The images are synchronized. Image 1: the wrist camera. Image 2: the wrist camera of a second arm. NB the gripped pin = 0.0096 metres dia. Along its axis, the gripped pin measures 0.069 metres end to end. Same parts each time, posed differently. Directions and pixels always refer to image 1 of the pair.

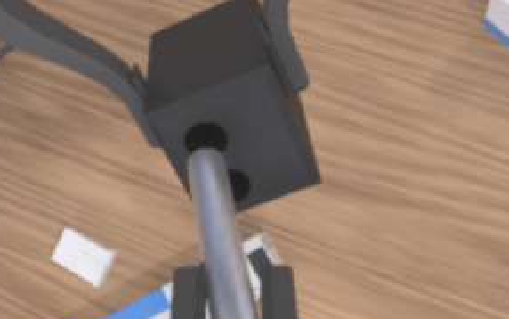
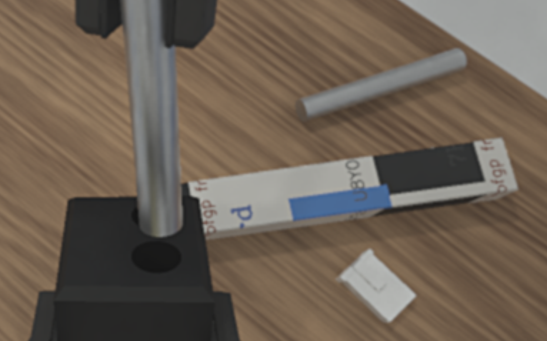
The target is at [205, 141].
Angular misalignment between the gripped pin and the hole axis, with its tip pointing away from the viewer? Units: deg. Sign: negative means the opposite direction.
0.1

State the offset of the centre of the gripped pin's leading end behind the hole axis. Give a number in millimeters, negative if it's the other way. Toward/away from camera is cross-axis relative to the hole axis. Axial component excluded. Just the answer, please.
2.0

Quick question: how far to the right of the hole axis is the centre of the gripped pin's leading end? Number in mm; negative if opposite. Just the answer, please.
-0.2

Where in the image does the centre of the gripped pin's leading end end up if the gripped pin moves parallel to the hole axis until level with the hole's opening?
[205, 147]

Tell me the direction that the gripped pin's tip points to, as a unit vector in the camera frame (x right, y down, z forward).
[-0.07, -0.57, 0.82]

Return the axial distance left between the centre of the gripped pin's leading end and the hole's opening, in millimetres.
8.2

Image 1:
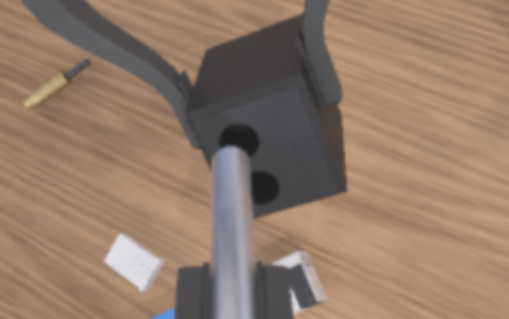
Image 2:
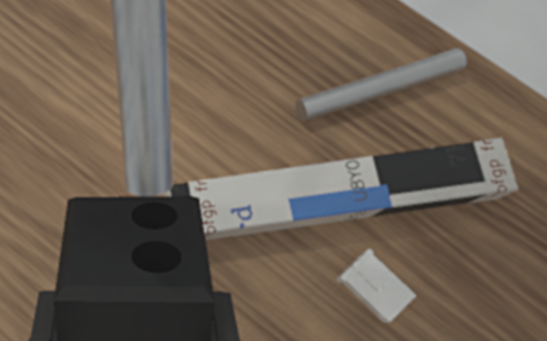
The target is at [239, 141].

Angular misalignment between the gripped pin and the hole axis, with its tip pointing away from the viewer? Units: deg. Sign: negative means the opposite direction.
-3.4

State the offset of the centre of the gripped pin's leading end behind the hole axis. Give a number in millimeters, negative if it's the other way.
-5.9

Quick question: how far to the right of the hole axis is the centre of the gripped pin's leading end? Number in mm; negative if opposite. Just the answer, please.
-1.3

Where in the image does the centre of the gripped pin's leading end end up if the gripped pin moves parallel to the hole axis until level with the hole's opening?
[238, 122]

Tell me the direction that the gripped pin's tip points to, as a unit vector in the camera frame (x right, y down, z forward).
[0.04, -0.58, 0.82]

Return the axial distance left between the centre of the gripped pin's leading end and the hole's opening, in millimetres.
23.7

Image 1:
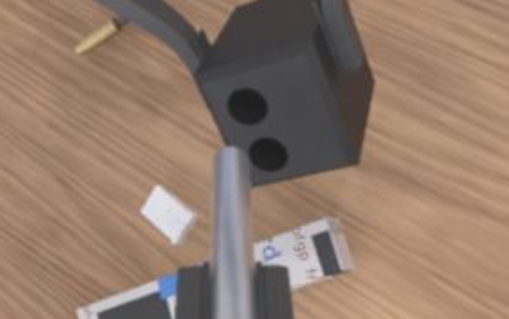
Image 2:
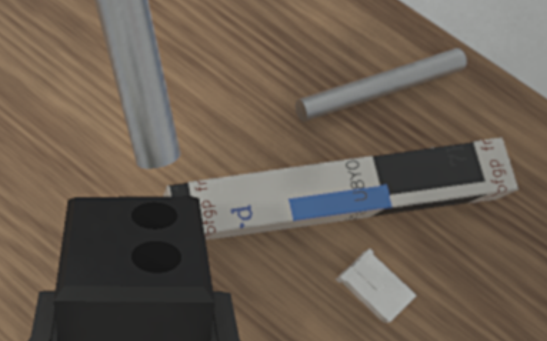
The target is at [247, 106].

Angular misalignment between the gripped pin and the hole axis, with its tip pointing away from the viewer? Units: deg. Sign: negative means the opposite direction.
4.9

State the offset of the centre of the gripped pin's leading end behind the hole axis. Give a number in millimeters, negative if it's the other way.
2.2

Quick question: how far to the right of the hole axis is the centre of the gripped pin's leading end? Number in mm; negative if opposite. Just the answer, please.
2.1

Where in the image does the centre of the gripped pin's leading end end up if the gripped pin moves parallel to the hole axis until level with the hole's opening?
[251, 116]

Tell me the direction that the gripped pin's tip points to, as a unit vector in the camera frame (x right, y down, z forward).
[0.04, -0.58, 0.82]

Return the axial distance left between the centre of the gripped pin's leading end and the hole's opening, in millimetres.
24.8

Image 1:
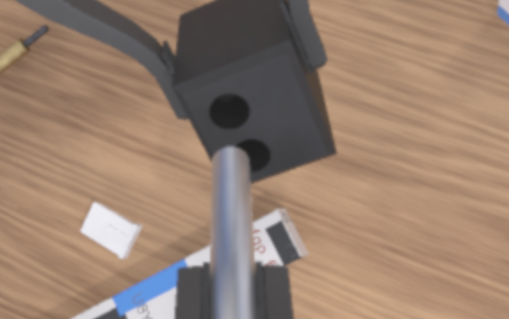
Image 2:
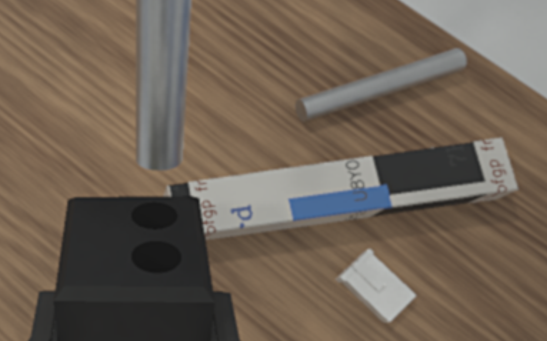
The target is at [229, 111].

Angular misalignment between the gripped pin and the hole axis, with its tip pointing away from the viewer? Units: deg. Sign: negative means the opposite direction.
0.0

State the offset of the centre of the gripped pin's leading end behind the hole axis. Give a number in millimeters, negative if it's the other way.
0.0

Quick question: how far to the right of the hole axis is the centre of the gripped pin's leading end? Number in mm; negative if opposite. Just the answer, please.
0.0

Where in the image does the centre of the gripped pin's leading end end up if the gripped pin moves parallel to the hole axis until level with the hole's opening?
[229, 111]

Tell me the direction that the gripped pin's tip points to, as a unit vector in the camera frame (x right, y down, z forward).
[0.04, -0.58, 0.82]

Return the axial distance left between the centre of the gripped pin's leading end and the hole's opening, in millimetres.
26.4

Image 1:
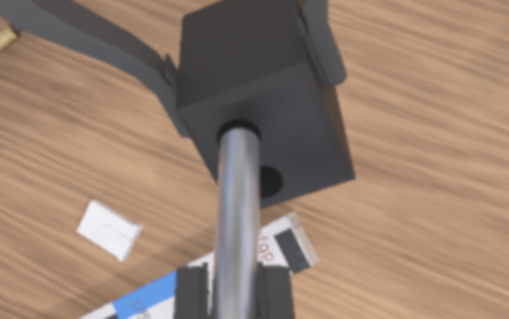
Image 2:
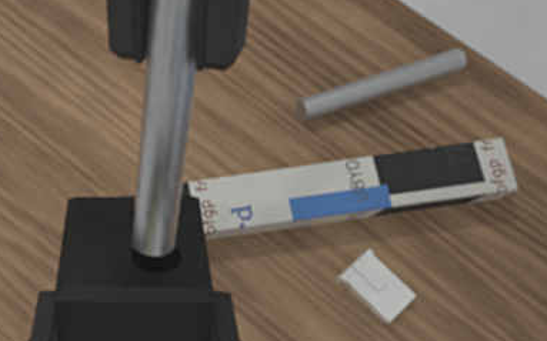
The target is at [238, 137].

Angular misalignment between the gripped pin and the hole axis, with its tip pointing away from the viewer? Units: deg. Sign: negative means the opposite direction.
-3.5

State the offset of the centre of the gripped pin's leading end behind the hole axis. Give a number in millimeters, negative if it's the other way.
-1.8

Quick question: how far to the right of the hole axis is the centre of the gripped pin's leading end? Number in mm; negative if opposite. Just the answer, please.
0.2

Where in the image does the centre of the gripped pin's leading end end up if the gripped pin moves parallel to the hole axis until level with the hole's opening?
[239, 131]

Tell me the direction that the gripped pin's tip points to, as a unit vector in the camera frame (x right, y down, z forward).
[0.08, -0.68, 0.73]

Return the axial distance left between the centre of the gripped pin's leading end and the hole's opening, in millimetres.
5.2
